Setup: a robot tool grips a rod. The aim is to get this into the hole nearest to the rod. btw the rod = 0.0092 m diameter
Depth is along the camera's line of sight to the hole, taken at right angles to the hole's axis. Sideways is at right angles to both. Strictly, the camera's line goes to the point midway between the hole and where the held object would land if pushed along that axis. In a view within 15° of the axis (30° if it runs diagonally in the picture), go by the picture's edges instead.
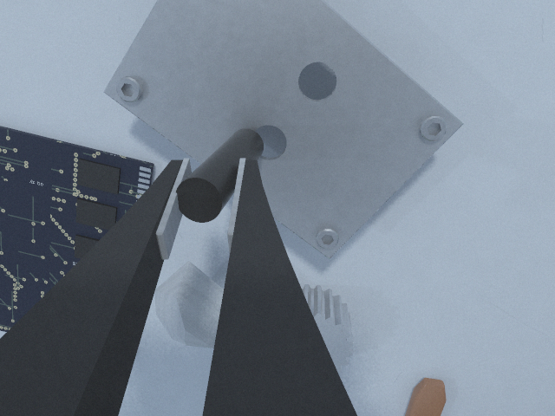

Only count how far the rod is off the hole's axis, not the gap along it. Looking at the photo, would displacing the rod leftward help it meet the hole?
No

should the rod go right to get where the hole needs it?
yes

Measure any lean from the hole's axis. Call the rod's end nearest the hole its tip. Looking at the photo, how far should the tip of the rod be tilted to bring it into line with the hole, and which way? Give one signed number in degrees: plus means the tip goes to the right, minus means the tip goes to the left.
-5°

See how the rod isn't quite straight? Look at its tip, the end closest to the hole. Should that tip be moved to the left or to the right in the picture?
Left

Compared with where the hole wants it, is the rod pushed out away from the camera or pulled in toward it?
Pushed out

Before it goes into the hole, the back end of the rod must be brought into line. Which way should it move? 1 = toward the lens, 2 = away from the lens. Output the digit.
1
